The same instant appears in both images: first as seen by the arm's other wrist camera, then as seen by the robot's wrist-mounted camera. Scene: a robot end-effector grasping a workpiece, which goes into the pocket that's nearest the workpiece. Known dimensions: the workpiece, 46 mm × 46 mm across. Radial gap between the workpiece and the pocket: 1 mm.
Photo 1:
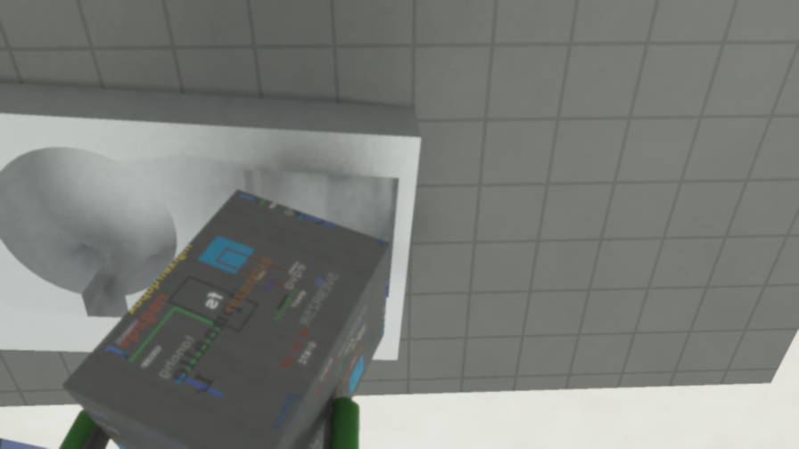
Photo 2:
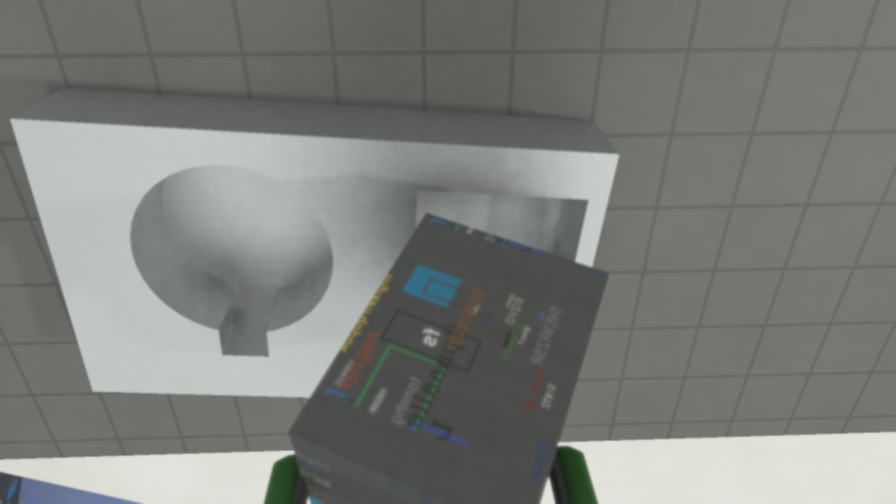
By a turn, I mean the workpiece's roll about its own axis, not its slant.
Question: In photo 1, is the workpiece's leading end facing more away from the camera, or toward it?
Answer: away

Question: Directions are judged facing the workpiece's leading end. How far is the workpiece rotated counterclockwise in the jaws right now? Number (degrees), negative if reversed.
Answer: 3
